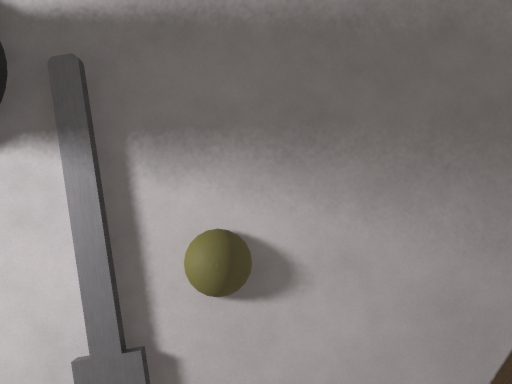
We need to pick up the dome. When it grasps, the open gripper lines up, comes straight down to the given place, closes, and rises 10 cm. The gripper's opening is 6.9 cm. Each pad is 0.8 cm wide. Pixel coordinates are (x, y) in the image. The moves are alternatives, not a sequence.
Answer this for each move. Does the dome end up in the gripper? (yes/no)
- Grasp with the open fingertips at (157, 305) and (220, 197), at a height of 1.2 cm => no
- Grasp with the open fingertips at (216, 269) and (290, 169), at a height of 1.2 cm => no
